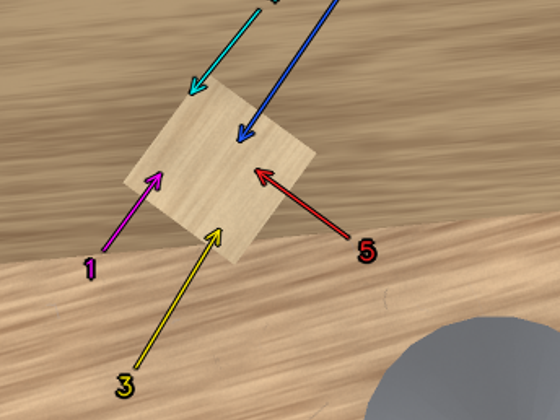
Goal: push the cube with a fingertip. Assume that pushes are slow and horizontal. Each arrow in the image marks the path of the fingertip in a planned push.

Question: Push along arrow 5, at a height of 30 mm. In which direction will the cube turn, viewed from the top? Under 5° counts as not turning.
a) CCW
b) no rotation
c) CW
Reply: a
